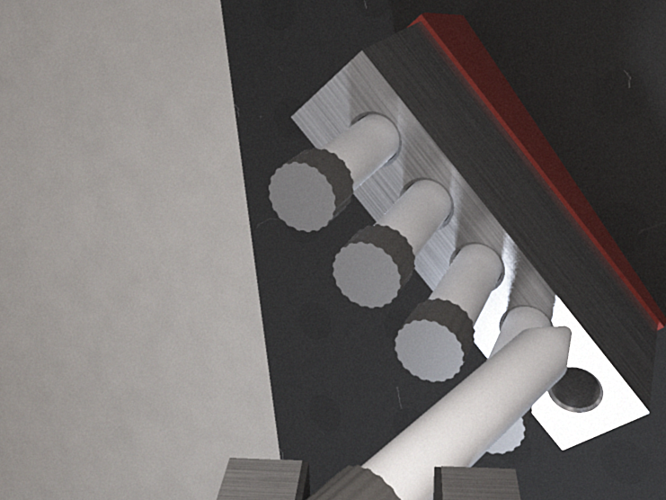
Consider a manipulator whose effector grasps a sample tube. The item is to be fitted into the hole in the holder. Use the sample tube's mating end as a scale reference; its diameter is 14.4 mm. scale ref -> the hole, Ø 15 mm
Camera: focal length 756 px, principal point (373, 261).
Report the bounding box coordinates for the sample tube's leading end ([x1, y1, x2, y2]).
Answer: [559, 325, 572, 338]
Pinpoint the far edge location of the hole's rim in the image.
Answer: (569, 409)
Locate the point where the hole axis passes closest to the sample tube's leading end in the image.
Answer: (559, 452)
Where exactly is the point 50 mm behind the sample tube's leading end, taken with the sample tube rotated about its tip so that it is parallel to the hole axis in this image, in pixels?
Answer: (528, 456)
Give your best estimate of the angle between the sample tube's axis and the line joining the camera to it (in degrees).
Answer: 40°
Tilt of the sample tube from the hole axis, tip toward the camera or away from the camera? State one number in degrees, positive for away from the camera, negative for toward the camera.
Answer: -4
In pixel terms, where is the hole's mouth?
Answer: (574, 390)
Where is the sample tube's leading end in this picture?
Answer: (566, 331)
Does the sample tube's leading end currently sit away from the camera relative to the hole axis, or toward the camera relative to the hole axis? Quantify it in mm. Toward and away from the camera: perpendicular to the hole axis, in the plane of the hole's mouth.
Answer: toward, 37.9 mm
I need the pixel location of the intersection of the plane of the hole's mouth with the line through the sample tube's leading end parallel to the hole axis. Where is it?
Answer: (581, 279)
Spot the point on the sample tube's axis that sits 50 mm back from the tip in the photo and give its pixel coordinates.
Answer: (452, 435)
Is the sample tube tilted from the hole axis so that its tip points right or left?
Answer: right
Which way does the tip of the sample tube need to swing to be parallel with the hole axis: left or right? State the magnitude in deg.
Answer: left, 19°
